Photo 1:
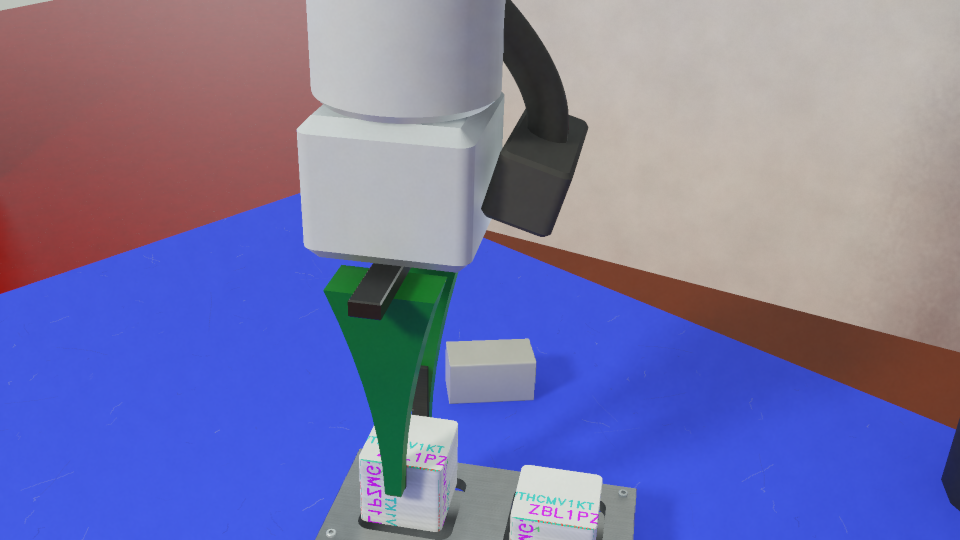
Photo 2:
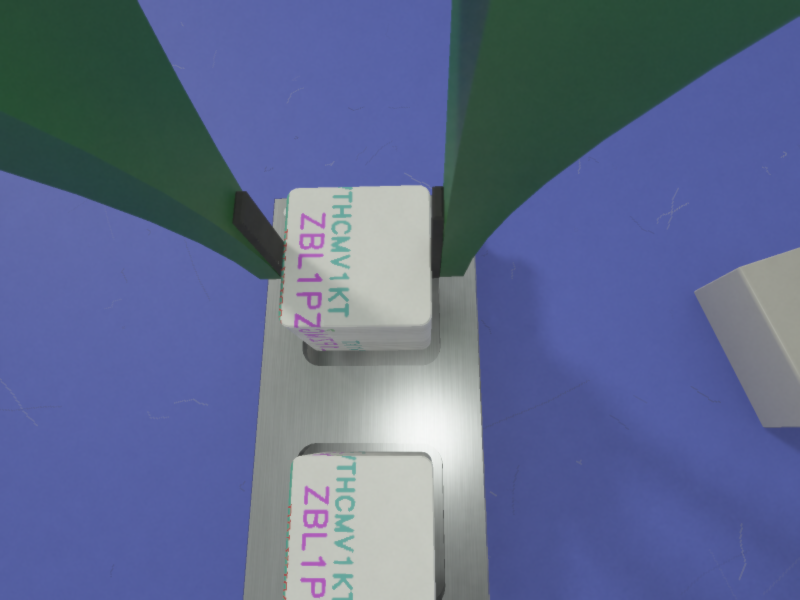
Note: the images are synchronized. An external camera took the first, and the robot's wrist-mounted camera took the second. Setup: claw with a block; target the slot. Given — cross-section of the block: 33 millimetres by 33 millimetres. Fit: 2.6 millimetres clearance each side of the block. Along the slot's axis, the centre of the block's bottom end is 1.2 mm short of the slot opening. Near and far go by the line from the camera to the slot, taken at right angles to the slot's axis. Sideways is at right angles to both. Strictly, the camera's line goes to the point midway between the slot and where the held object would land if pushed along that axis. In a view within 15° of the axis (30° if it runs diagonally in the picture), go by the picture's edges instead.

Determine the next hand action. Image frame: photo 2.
It's lined up and straight, so guide it straight in.
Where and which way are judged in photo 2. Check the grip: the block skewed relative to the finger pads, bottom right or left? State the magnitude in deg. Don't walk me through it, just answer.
0°
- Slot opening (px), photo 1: [413, 502]
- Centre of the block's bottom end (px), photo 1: [410, 499]
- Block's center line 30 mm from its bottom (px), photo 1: [409, 440]
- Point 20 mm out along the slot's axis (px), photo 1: [413, 463]
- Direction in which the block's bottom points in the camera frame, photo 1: [-0.03, 0.89, 0.46]
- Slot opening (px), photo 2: [371, 298]
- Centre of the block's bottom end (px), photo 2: [371, 292]
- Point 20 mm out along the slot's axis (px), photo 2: [362, 276]
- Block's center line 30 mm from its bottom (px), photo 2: [356, 254]
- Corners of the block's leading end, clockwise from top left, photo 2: [316, 239], [429, 237], [430, 350], [310, 351]
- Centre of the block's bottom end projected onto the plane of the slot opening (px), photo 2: [371, 293]
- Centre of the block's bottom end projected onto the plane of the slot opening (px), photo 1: [410, 502]
